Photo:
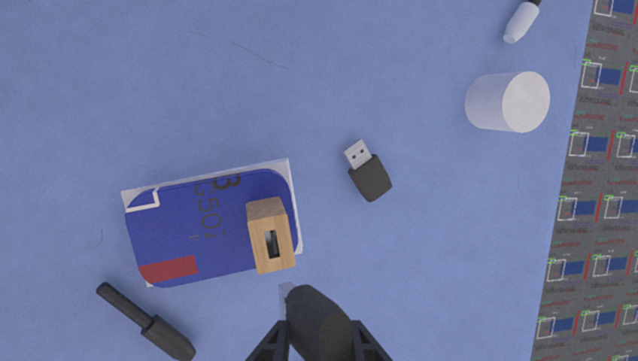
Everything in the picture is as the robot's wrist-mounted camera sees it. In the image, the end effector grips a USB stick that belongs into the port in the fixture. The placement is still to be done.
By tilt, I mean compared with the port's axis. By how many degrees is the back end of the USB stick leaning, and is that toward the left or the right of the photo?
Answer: 17°, toward the right.

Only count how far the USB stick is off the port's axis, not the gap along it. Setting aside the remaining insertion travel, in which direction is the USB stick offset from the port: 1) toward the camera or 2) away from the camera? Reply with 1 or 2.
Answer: 2

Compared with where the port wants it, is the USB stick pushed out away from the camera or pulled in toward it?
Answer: Pushed out

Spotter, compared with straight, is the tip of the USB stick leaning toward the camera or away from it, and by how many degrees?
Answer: Away from the camera, 4°

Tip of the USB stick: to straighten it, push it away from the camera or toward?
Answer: Toward

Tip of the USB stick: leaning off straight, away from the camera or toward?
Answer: Away

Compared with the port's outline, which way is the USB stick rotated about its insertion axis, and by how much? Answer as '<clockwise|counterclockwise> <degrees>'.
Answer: clockwise 8
